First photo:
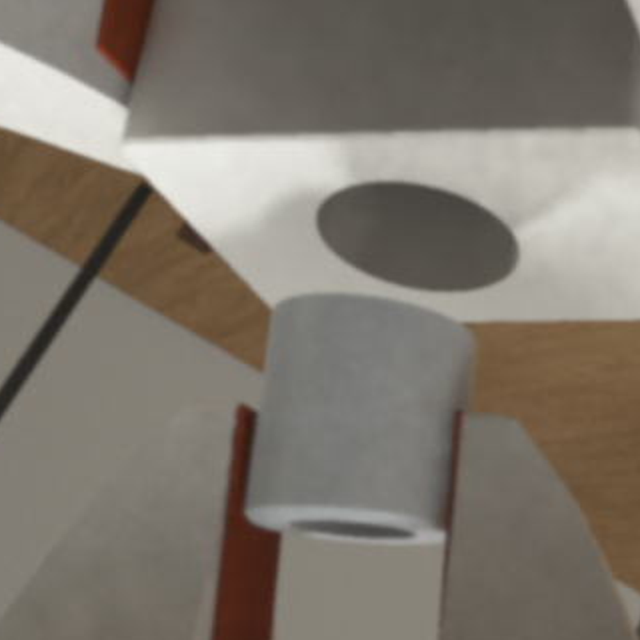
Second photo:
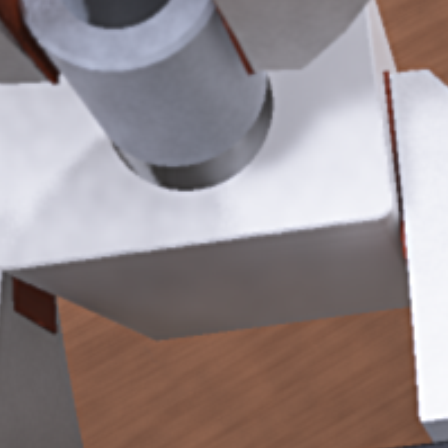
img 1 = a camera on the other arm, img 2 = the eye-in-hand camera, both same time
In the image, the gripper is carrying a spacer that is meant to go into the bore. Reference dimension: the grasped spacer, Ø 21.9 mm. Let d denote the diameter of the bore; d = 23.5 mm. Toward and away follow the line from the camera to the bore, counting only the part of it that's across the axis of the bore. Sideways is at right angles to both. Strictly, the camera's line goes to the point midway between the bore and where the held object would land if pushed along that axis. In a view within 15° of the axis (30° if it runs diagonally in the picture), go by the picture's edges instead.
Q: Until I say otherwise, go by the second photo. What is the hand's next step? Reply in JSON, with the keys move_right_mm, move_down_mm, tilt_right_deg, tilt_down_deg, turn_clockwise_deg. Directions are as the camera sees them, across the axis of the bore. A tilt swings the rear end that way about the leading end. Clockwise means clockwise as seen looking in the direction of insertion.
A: {"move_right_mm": -2.9, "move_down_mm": -2.1, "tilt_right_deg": -1, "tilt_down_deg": 8, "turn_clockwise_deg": 0}
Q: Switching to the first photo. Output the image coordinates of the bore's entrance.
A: x=420, y=241
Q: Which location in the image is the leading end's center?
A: x=377, y=330
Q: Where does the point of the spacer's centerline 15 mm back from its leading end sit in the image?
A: x=362, y=458
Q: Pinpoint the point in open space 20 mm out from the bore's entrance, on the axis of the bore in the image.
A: x=401, y=393
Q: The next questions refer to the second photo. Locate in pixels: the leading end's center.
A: x=179, y=85
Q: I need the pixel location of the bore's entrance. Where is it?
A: x=188, y=107
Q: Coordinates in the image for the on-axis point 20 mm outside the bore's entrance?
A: x=138, y=47
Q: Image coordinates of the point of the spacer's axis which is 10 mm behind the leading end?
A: x=155, y=41
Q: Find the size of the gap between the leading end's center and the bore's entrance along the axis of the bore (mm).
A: 13 mm
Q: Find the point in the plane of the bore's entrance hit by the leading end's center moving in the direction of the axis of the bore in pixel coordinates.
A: x=209, y=121
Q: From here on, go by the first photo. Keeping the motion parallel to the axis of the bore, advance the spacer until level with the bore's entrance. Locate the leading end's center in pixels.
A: x=391, y=230
